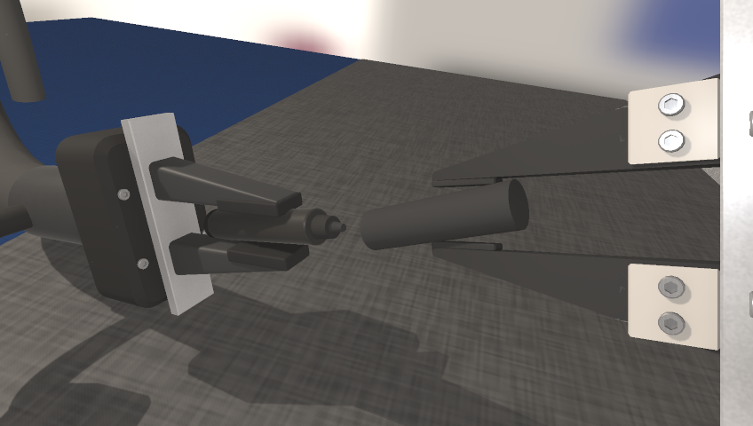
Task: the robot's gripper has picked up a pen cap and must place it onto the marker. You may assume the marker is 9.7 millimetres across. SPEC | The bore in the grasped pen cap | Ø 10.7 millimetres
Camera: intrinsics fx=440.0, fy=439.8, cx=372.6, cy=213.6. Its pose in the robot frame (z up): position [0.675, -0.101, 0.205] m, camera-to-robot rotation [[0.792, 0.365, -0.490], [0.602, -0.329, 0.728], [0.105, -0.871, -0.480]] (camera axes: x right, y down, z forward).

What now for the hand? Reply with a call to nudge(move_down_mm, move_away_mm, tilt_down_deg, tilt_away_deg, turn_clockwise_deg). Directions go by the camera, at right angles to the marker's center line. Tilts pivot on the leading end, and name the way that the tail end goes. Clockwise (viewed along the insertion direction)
nudge(-0.6, -1.9, 9, 0, 0)
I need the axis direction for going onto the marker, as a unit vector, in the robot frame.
[-0.92, 0.00, -0.39]
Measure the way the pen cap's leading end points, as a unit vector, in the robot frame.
[-0.85, -0.06, -0.52]
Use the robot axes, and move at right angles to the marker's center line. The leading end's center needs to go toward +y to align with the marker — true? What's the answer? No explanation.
No
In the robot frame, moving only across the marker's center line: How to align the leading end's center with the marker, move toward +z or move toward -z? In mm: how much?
+z, 1.2 mm
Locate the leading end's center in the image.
[372, 230]
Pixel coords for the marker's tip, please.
[343, 227]
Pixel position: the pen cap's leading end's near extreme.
[359, 229]
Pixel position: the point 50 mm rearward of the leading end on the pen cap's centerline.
[506, 206]
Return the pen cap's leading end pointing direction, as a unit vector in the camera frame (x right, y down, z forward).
[-0.76, 0.16, 0.63]
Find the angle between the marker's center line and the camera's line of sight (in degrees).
47°
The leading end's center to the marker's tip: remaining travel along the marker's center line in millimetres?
12.5 mm
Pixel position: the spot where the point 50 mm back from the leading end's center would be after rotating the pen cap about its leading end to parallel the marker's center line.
[508, 234]
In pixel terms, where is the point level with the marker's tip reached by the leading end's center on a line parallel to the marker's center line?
[347, 229]
